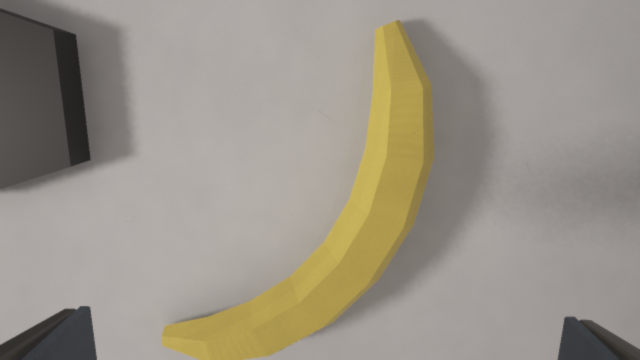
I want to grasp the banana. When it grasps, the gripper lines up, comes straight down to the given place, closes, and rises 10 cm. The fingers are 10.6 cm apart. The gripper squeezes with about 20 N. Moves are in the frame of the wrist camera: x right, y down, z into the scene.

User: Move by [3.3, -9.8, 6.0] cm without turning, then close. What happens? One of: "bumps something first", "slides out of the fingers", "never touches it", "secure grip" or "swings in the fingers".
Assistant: slides out of the fingers

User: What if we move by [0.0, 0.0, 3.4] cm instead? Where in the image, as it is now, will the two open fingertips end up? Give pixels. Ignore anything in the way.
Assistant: [154, 297] and [494, 305]

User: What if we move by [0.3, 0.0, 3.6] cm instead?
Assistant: [165, 296] and [501, 303]

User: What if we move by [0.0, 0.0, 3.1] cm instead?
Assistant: [150, 300] and [498, 308]
